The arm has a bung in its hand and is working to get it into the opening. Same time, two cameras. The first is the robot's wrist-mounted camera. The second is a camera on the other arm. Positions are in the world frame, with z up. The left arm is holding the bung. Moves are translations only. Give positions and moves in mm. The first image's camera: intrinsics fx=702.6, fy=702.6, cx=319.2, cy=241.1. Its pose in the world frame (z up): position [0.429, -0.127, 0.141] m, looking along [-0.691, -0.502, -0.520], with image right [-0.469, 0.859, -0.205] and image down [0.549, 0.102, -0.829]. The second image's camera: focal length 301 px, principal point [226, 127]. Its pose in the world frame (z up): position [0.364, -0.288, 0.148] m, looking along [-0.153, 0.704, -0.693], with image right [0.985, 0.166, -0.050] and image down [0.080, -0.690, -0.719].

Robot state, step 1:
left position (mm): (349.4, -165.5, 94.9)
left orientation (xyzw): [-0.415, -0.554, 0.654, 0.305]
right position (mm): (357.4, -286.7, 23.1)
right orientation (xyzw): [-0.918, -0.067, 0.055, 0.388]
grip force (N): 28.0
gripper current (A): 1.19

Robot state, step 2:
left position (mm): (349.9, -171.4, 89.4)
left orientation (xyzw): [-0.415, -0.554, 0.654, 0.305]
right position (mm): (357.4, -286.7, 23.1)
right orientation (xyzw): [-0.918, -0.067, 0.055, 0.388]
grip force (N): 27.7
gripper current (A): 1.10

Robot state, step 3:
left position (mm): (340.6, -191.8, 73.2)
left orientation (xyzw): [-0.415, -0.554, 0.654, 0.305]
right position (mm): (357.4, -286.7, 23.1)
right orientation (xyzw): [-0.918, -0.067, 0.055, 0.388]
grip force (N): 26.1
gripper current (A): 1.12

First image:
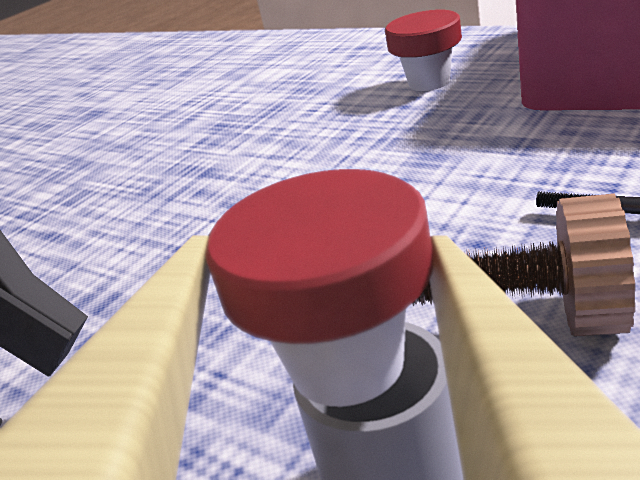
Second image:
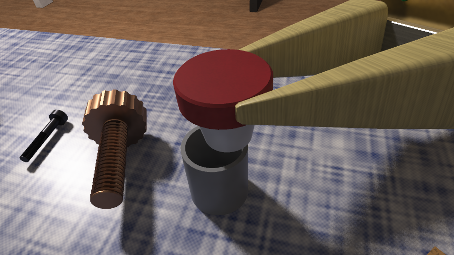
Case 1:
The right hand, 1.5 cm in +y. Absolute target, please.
(357.4, -271.7, 23.1)
